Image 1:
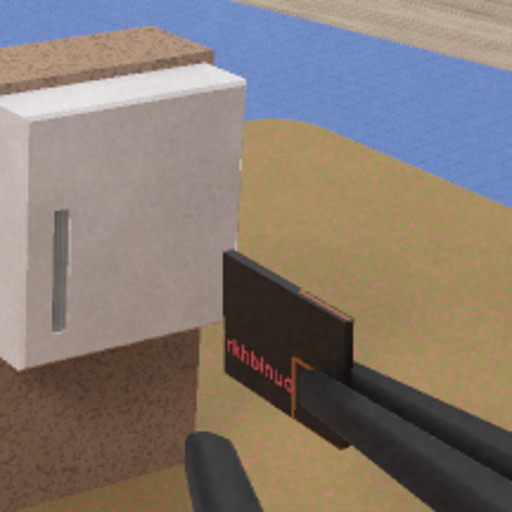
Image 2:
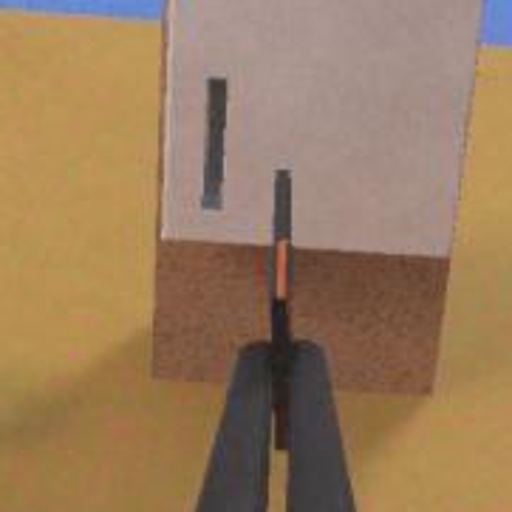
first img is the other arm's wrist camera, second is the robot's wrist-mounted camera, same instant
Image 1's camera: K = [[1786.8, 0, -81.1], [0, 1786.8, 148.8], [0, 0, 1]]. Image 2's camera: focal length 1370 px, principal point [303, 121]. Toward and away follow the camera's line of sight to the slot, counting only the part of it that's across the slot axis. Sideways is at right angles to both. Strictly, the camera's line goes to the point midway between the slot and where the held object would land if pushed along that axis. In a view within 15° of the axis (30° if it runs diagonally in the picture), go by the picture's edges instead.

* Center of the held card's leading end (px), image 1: [227, 310]
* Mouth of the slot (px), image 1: [61, 272]
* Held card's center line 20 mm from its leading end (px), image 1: [300, 356]
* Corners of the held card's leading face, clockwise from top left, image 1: [222, 251], [232, 248], [232, 368], [222, 371]
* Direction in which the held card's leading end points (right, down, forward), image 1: [-0.47, -0.31, 0.83]
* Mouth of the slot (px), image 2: [214, 146]
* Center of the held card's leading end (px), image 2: [284, 241]
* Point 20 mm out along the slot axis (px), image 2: [206, 203]
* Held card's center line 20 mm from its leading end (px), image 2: [282, 320]
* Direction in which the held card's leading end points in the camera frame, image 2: [0.00, -0.45, 0.89]
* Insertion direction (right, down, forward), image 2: [0.01, -0.43, 0.90]
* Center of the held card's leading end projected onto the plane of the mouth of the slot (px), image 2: [288, 134]
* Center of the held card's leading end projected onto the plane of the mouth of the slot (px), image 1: [115, 244]

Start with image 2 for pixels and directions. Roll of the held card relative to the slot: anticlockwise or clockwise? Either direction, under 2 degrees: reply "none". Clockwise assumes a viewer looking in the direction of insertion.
Anticlockwise

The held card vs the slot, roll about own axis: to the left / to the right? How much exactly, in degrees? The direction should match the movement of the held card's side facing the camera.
4.9 degrees left

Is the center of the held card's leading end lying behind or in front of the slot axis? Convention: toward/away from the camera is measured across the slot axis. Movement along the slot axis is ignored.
In front

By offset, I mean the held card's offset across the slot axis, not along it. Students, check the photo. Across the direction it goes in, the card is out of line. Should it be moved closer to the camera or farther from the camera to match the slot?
Farther

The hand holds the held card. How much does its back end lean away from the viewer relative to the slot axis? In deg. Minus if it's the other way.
1.4

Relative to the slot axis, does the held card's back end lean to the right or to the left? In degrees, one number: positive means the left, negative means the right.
-0.4
